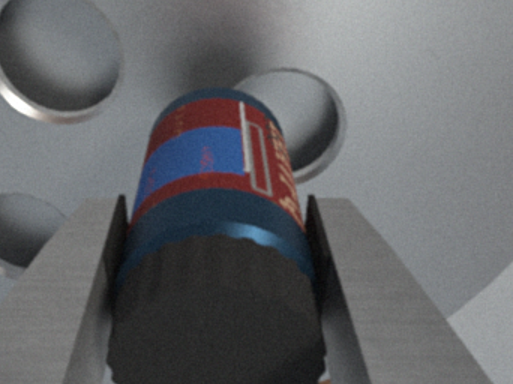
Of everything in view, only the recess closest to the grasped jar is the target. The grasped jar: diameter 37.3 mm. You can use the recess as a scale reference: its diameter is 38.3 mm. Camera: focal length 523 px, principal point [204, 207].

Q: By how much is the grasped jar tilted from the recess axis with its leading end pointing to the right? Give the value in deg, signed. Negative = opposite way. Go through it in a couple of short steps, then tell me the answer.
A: Leading end at [216, 148]
50 mm back along its center line: [216, 269]
If it were straight, that would be at [214, 269]
The difference has a component of 1.4 px to the right
At about 5.05 px/mm, that's 1.4 / 5.05 = 0.3 mm
Its tail end leans asin(0.3 / 50) = 0° that way
=> 0
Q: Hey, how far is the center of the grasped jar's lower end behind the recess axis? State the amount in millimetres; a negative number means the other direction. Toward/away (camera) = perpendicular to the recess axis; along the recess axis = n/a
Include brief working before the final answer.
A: Leading end at [216, 148], recess at [279, 132]
Gap along the axis ≈ 21.9 mm
Pushed straight in, it lands at [216, 114]
Its miss has a component of 24.8 px toward the viewer
Scale that way ≈ 2.91 px/mm
Offset = 24.8 / 2.91 = 8.5 mm
=> -8.5
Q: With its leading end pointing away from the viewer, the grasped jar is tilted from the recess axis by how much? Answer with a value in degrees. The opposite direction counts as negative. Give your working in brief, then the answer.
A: If it were straight, the grasped jar would be seen about 28° from end-on
It's seen about 28° from end-on
Its tail end leans 28 - 28 = 0°
=> 0
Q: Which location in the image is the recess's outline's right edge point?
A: [340, 125]
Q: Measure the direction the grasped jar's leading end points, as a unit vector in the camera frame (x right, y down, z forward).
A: [0.02, -0.57, 0.82]
